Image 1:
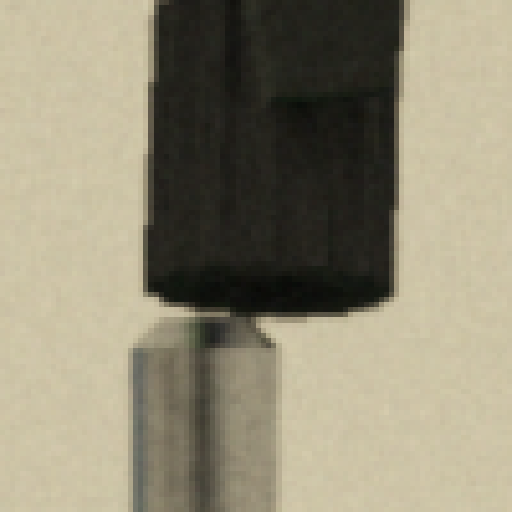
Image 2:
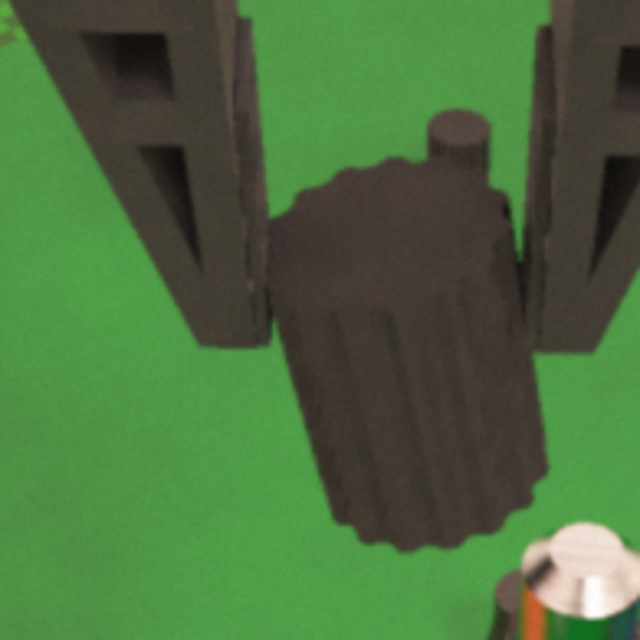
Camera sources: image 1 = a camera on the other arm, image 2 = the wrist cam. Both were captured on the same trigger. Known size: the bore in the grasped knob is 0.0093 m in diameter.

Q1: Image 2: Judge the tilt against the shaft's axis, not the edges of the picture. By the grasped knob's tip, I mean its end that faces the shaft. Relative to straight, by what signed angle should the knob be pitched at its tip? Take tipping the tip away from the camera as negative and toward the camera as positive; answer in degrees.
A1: -2°
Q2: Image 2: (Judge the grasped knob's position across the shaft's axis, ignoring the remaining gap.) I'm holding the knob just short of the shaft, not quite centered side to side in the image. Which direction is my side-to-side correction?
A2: Rightward.
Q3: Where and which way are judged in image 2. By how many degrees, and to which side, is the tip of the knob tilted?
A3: 11° to the right
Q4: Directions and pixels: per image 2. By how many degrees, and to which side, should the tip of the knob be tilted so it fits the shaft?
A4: 11° to the left
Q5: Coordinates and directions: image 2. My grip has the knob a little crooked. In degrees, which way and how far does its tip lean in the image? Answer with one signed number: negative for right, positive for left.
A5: -11°
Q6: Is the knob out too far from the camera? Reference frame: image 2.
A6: Yes
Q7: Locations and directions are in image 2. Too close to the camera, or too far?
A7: Too far.
